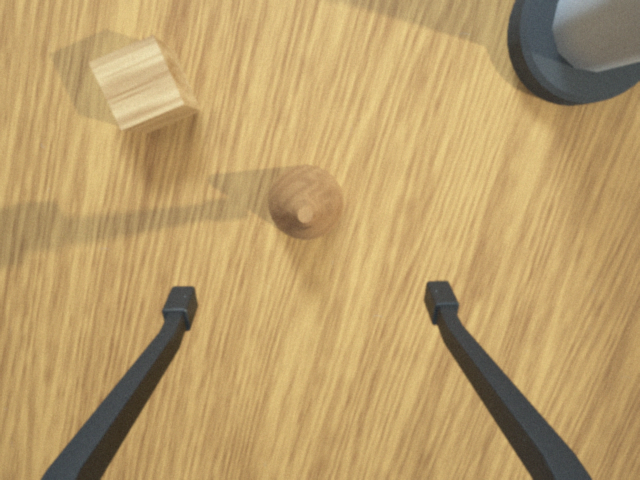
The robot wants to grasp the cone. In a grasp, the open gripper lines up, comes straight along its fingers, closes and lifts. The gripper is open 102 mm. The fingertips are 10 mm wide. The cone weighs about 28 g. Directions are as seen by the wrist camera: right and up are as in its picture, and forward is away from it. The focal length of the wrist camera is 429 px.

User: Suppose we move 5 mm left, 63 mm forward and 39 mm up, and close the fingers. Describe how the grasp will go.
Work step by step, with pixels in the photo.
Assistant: Open fingertips: [219, 216] and [391, 213]
Their height above the table: 33 mm
Way in: clear.
The fingers overlap it by 20 mm from their tips.
Width at the pads: 25 mm
Once gripped, the pads press on it about 20° from head-on.
Weight: about 28 g
Center of mass: [305, 206]
The pads can hold that.
Answer: It's held firmly, and lifts cleanly.
